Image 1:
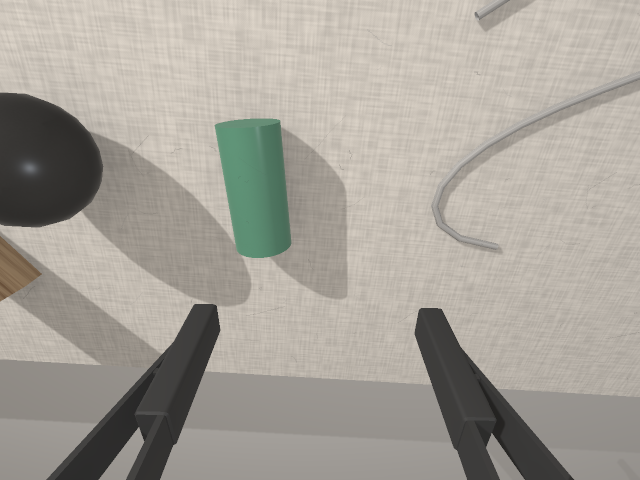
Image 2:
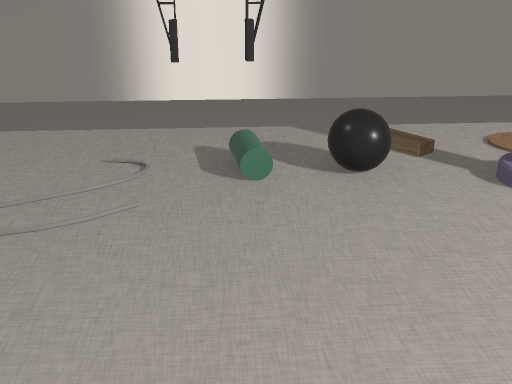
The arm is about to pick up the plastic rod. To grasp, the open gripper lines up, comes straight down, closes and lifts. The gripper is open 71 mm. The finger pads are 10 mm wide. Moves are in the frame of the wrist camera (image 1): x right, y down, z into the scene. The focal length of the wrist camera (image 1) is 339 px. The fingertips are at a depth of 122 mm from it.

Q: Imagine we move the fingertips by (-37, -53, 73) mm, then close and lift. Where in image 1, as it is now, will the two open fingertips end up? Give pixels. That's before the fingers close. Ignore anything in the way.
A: (192, 196) and (315, 198)

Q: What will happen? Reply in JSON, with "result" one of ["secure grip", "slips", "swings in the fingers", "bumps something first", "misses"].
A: {"result": "slips"}

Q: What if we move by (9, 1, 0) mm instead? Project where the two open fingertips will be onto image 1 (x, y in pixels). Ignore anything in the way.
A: (245, 321) and (442, 325)

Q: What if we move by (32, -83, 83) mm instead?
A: (312, 148) and (429, 151)
